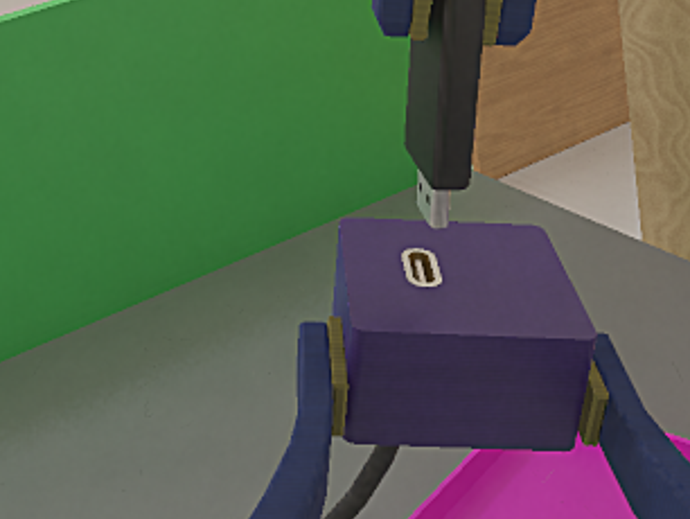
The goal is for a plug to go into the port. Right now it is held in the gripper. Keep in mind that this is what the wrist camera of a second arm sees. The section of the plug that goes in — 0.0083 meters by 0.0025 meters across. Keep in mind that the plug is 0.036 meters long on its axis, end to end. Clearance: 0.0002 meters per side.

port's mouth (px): (421, 267)
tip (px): (431, 215)
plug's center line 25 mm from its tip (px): (445, 32)
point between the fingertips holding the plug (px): (446, 35)
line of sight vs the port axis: 61°
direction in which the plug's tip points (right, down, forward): [-0.01, 0.91, 0.40]
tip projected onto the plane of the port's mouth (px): (423, 285)
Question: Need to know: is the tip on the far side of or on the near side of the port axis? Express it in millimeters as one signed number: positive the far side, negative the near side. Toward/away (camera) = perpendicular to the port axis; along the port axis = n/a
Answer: -5
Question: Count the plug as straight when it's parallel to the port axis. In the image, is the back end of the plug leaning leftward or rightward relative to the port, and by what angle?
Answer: Leftward, 2°
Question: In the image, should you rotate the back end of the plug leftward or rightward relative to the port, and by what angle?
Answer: Rightward, 2°
